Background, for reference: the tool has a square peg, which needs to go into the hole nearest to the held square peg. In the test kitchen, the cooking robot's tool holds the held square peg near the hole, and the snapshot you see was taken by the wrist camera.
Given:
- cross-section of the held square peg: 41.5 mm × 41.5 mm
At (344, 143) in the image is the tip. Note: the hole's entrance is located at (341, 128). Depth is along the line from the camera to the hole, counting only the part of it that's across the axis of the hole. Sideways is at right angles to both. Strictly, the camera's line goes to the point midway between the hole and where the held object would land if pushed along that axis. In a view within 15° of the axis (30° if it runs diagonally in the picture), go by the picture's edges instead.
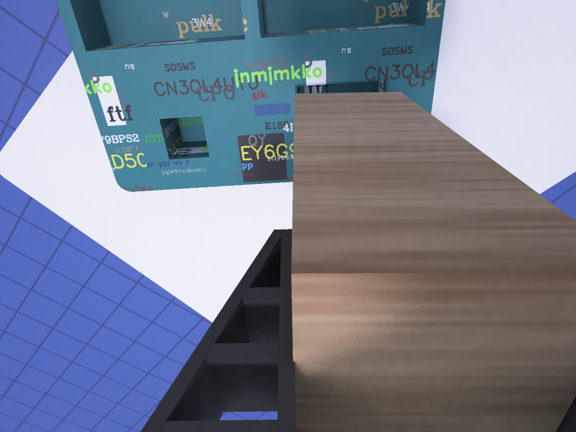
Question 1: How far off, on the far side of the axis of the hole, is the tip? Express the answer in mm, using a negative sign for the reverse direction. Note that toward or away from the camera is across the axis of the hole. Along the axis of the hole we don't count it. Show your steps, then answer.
Tip at (344, 143), hole at (341, 128)
Gap along the axis ≈ 32.6 mm
Pushed straight in, it lands at (335, 122)
Its miss has a component of 8.0 px to the near side
Scale that way ≈ 1.94 px/mm
Offset = 8.0 / 1.94 = 4.1 mm
So: -4.1
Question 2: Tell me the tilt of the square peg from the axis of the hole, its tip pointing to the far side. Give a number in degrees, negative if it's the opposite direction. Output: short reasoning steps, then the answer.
If it were straight, the square peg would be seen about 21° from end-on
It's seen about 19° from end-on
Its rear end leans 21 - 19 = 2° to the near side, so its tip points to the far side
So: +2
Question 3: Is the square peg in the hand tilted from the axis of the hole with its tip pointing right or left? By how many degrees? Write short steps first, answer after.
Tip at (344, 143)
50 mm back along its center line: (363, 195)
If it were straight, that would be at (366, 199)
The difference has a component of 1.2 px left
At about 3.4 px/mm, that's 1.2 / 3.4 = 0.4 mm
Its rear end leans asin(0.4 / 50) = 0° that way
So: 0°
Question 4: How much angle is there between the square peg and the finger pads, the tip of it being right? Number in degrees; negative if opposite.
+1
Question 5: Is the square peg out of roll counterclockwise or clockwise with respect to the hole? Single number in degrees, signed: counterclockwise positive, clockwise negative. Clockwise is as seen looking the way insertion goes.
-3
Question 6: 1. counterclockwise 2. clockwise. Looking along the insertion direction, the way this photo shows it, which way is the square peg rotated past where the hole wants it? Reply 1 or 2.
2
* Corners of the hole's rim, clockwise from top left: (296, 86), (387, 80), (381, 165), (301, 170)
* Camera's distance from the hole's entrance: 19.1 cm
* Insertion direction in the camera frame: [0.00, -0.50, 0.86]
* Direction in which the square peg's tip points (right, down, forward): [0.02, -0.48, 0.88]
